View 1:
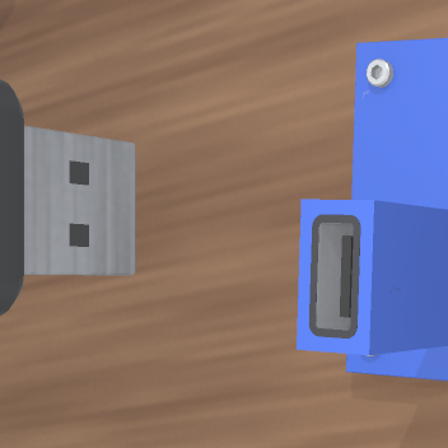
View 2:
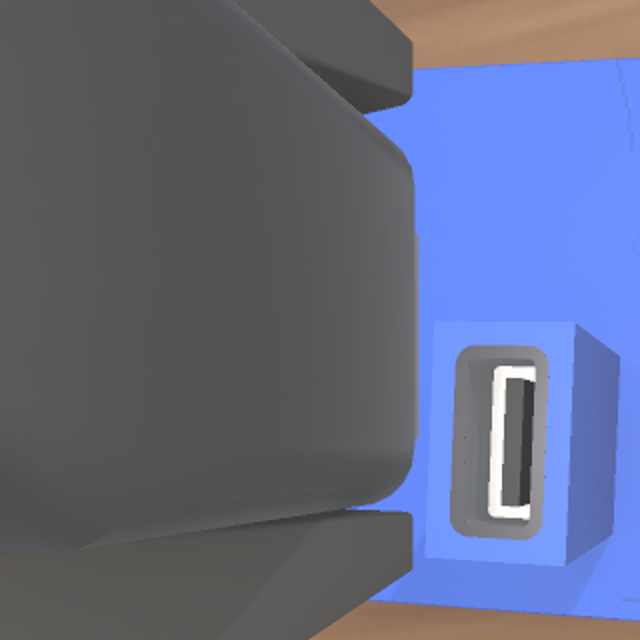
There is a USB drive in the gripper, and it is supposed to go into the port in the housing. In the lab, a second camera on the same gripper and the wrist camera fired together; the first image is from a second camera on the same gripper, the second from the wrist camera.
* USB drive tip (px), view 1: [119, 209]
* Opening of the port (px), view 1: [334, 276]
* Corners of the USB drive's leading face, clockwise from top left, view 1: [101, 145], [137, 142], [137, 275], [101, 275]
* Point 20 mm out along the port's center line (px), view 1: [197, 275]
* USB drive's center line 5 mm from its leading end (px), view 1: [68, 205]
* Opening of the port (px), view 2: [498, 441]
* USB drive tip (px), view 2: [381, 337]
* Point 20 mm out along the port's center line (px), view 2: [448, 440]
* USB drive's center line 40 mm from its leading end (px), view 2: [97, 250]
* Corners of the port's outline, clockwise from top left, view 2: [468, 357], [535, 358], [529, 527], [462, 523]
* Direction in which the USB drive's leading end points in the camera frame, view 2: [0.34, 0.00, 0.94]
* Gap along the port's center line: 26.4 mm
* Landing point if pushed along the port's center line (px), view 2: [462, 362]
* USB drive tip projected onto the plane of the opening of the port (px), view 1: [315, 225]
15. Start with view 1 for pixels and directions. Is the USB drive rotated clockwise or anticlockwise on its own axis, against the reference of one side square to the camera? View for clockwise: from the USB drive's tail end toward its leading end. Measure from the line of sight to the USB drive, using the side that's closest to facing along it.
Anticlockwise
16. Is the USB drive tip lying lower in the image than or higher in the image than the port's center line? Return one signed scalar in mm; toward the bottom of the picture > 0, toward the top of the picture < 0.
-5.8
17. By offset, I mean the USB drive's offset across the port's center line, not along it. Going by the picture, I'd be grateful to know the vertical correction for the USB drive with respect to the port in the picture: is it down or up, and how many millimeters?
Down, 5.8 mm
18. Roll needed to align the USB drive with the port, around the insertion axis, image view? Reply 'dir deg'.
cw 2
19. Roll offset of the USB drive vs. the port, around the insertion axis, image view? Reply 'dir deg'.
ccw 2
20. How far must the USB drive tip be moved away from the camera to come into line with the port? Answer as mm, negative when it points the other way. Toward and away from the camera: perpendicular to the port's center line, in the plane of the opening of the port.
-3.0
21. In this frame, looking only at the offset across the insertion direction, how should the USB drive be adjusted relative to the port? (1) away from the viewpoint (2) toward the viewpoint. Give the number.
2
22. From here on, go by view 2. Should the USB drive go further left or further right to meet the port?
right
